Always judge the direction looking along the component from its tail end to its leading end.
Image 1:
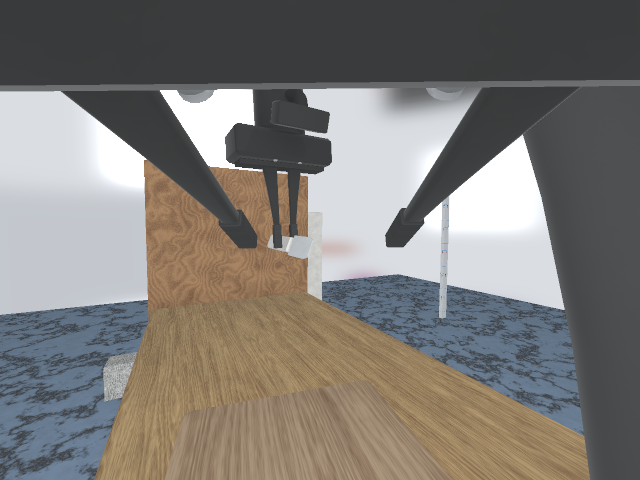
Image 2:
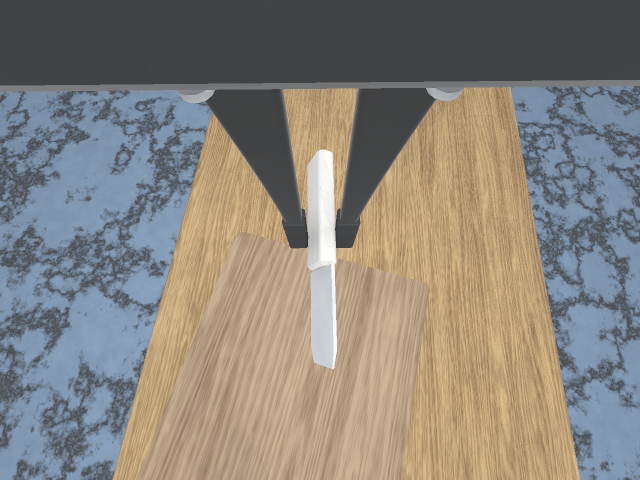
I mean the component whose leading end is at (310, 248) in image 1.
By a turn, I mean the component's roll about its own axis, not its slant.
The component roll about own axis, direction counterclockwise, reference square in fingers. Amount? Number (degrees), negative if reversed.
23
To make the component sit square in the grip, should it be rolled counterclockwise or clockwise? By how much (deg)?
Clockwise, 23 deg
